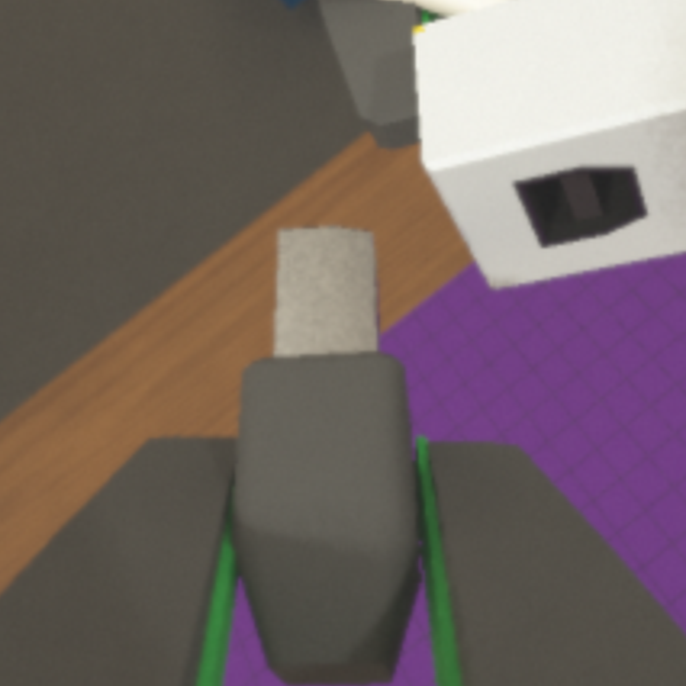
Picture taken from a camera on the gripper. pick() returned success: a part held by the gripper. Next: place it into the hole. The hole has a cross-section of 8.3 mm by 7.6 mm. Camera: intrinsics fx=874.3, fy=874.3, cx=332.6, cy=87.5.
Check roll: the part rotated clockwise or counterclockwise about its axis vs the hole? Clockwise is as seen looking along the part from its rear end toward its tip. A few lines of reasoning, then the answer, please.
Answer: Across its tip, its midline runs from (286, 253) to (374, 247)
Matched to the hole, that would run from (290, 259) to (371, 241)
So it's rolled about 17° clockwise
Answer: clockwise
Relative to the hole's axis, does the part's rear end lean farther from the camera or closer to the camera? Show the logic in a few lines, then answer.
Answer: If it were straight, the part would be seen about 57° from end-on
It's seen about 59° from end-on
Its rear end leans 59 - 57 = 2° farther from the camera, so its tip points closer to the camera
Answer: farther
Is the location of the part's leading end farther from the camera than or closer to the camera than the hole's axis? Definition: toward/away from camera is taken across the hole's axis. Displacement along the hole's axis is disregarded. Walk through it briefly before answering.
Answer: Tip at (330, 250), hole at (583, 204)
Gap along the axis ≈ 1.5 mm
Pushed straight in, it lands at (330, 235)
Its miss has a component of 11.6 px farther from the camera
Scale that way ≈ 7.14 px/mm
Offset = 11.6 / 7.14 = 1.6 mm
Answer: farther
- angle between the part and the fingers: 35 deg
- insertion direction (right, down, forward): [0.02, -0.72, 0.70]
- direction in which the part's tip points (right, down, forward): [-0.01, -0.75, 0.66]
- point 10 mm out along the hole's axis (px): (608, 317)
